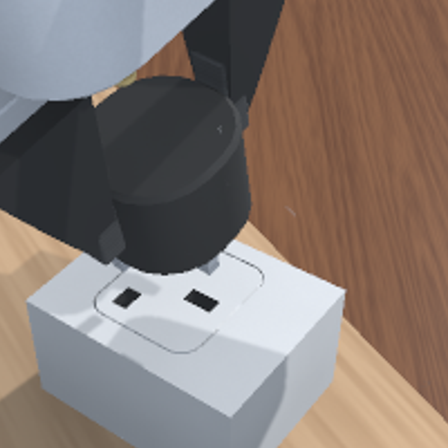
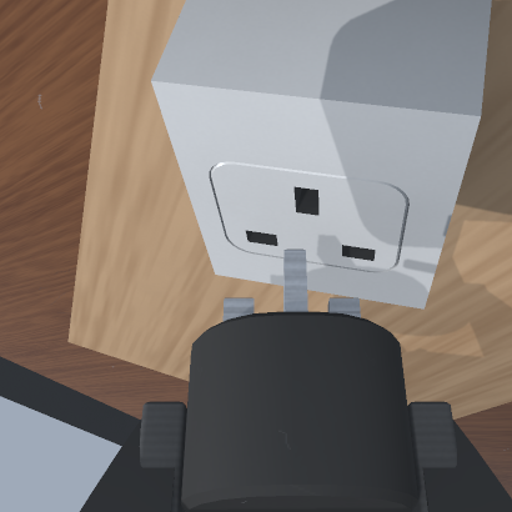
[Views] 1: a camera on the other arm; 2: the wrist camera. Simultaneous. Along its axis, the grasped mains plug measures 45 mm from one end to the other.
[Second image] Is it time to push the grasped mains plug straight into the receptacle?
No. Tilt the grasped mains plug's back end 12.9 degrees to the left and 3.3 degrees away from the viewer, pivoting on its tip. Roll it 4.9 degrees anticlockwise, as seen from its back end. Move the grasped mains plug 0.9 mm away from the viewer. Then slide it straight in.
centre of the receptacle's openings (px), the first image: [179, 289]
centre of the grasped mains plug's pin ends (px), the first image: [181, 251]
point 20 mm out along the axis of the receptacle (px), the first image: [177, 233]
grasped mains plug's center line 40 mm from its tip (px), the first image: [156, 147]
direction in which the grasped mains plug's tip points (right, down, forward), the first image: [0.20, 0.56, 0.80]
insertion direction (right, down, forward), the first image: [0.07, 0.72, 0.69]
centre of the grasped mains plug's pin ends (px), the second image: [292, 278]
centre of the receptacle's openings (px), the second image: [308, 222]
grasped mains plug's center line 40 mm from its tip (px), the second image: [297, 487]
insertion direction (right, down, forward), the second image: [0.23, -0.85, 0.47]
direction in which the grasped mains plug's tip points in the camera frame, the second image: [0.00, -0.86, 0.51]
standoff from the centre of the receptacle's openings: 14.3 mm
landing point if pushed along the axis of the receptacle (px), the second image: [307, 219]
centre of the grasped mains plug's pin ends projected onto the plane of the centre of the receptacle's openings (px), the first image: [182, 290]
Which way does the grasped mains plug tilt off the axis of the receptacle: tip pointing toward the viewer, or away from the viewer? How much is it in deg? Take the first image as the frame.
away, 11.2 degrees
